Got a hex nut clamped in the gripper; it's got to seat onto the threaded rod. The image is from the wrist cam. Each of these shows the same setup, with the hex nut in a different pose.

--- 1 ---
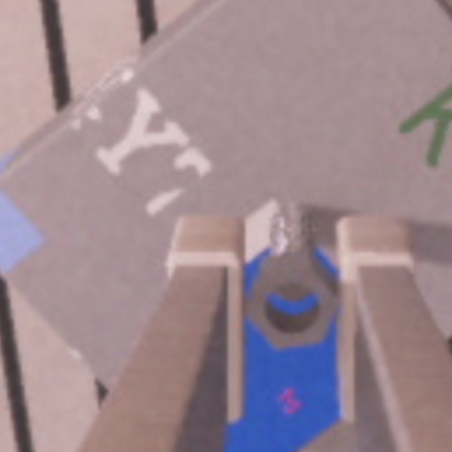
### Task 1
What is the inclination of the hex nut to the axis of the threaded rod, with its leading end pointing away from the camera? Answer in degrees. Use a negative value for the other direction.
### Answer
0.0
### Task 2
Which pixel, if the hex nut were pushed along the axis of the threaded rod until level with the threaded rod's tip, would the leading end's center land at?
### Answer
[292, 281]
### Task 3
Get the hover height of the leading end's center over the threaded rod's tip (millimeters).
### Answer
2.8 mm

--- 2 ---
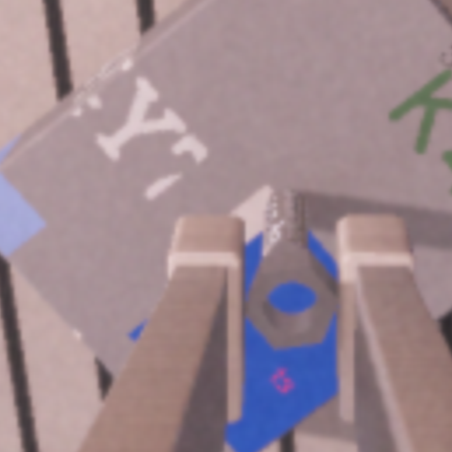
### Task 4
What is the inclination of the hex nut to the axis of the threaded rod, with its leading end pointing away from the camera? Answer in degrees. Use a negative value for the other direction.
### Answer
0.0
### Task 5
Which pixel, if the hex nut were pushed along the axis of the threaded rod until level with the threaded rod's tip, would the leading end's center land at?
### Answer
[292, 261]
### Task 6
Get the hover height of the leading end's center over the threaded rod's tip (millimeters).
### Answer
10.3 mm

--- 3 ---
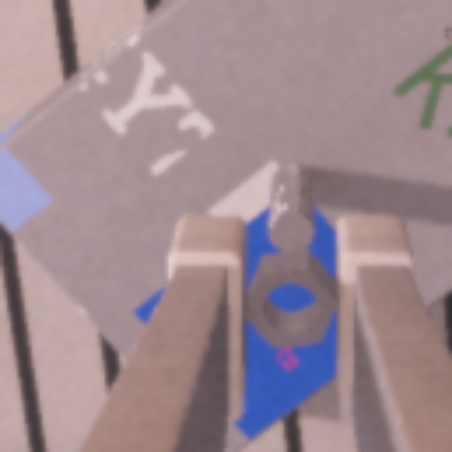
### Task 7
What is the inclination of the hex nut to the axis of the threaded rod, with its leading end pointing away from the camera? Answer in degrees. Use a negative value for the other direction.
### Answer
-3.8
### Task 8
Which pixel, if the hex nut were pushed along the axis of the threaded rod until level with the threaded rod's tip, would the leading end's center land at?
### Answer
[292, 258]
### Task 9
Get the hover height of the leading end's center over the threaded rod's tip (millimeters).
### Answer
11.7 mm

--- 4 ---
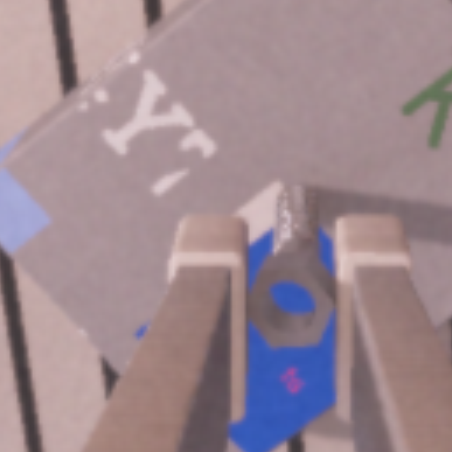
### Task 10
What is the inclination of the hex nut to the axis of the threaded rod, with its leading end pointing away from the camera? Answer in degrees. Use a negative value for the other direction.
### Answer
0.8
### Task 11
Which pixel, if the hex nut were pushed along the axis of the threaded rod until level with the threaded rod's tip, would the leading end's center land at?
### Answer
[296, 272]
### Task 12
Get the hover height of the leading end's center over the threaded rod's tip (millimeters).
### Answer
6.3 mm

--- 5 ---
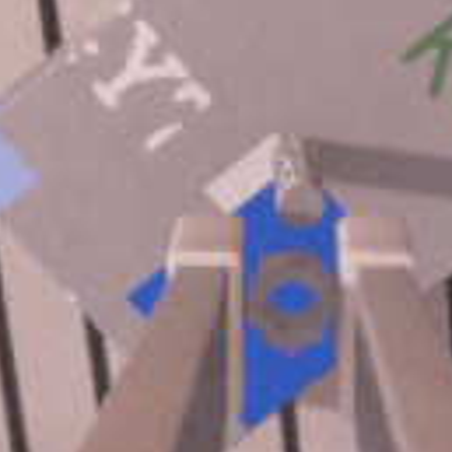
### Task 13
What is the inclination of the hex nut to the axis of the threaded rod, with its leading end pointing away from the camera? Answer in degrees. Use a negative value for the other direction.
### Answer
-0.4
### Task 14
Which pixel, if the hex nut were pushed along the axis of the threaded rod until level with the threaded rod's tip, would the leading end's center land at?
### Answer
[291, 284]
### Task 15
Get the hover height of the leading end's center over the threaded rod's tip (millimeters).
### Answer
1.6 mm

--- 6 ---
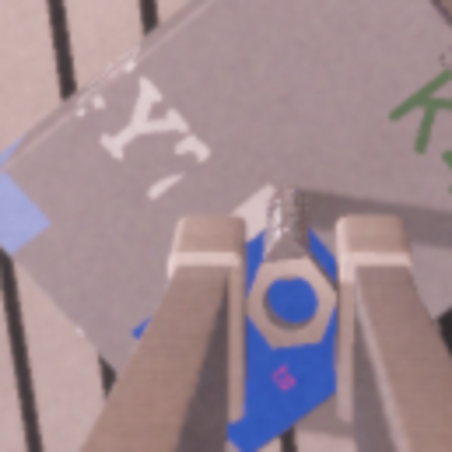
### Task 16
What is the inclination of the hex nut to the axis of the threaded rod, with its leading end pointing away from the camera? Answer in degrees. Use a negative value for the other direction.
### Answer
15.6
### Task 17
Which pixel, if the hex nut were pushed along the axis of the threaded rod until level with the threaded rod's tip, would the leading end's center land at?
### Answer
[295, 260]
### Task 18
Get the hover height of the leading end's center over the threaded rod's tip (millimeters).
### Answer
13.2 mm

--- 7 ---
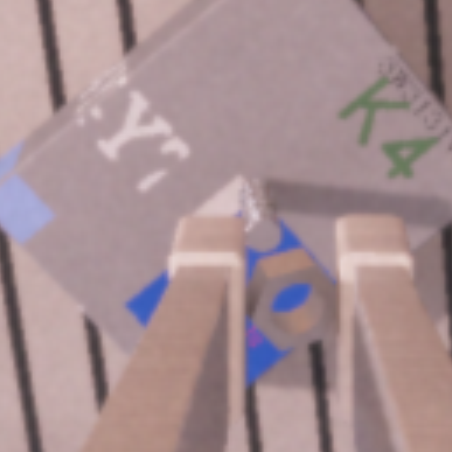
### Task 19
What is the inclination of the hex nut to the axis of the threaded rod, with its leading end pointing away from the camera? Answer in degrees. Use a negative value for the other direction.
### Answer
-4.4
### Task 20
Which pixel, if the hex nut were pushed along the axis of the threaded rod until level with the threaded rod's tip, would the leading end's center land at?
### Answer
[257, 167]
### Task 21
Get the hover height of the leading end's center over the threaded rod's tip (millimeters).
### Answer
56.5 mm

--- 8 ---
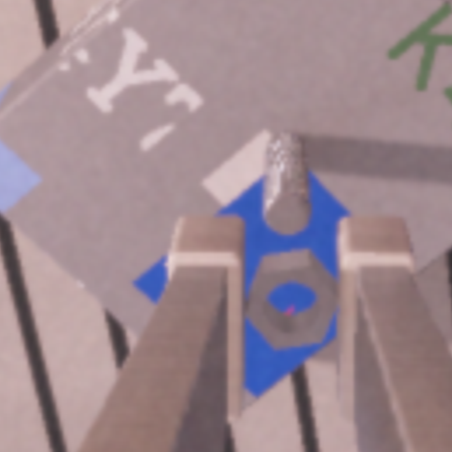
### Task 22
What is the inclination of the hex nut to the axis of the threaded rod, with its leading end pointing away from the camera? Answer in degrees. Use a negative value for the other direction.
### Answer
6.4
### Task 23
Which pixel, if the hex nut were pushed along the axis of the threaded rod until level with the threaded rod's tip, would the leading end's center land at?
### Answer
[291, 260]
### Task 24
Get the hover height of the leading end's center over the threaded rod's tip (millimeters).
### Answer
8.6 mm
